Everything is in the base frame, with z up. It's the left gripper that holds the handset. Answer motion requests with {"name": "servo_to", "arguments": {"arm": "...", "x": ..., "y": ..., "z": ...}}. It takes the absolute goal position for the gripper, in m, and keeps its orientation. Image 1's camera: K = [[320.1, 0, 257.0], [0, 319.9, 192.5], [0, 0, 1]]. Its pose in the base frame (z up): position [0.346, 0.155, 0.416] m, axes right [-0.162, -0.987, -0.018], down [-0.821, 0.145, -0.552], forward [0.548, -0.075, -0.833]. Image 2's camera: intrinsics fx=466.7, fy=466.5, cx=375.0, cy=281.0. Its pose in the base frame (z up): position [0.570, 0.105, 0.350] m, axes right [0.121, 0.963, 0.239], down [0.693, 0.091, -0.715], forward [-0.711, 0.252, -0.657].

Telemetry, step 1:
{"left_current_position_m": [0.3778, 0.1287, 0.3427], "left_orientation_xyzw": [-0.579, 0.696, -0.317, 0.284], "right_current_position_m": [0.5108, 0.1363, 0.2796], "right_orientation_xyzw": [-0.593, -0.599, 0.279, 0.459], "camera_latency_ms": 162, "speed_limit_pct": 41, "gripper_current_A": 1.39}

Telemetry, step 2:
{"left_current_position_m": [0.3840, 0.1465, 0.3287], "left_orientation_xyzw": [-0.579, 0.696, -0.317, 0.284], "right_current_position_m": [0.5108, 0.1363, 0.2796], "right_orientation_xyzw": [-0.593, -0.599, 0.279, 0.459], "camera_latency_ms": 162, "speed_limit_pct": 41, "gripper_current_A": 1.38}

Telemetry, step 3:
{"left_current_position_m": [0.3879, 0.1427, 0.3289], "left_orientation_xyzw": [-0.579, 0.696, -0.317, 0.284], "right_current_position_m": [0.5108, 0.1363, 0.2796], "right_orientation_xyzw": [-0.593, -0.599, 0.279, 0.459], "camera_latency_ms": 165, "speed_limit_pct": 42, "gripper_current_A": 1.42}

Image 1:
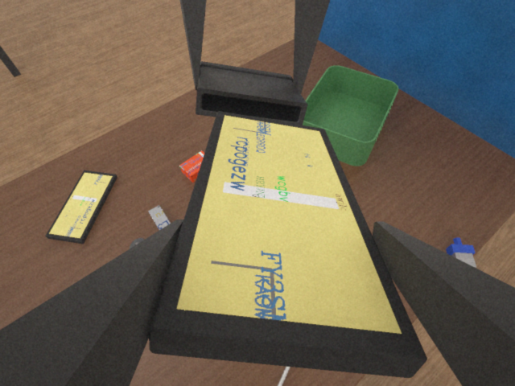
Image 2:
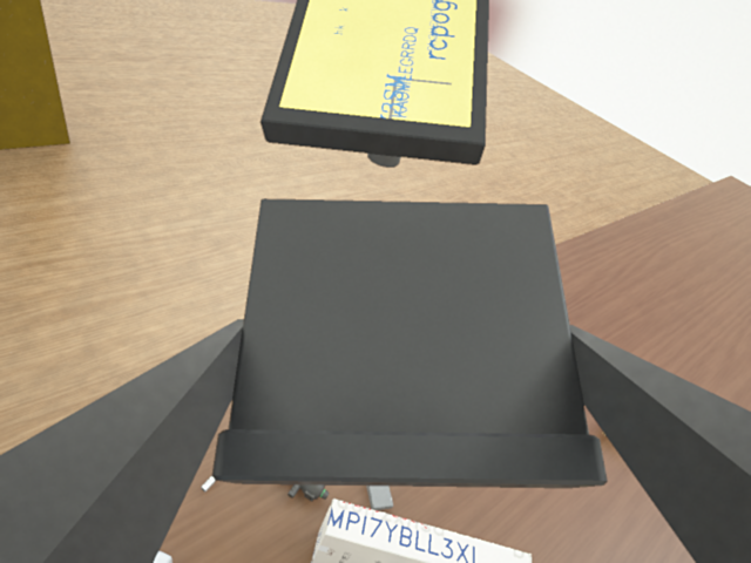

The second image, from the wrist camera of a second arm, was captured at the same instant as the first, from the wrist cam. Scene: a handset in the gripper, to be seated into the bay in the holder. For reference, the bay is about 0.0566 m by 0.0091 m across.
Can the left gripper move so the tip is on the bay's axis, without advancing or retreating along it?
{"name": "servo_to", "arguments": {"arm": "left", "x": 0.3890, "y": 0.1499, "z": 0.3309}}
